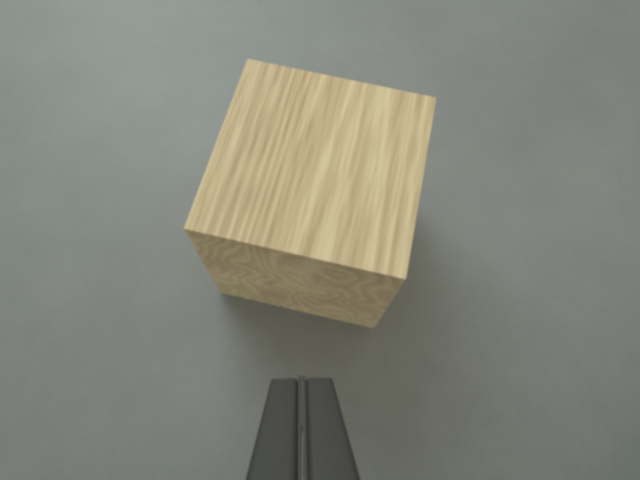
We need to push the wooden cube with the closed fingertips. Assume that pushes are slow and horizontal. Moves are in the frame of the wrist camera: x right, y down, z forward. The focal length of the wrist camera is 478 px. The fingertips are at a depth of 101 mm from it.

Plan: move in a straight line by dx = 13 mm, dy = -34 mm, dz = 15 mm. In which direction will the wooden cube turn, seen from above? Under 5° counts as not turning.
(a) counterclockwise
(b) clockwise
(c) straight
a

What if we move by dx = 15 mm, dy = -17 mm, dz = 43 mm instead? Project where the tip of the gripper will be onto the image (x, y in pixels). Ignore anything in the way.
(357, 296)

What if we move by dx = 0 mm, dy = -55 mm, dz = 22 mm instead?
(305, 157)
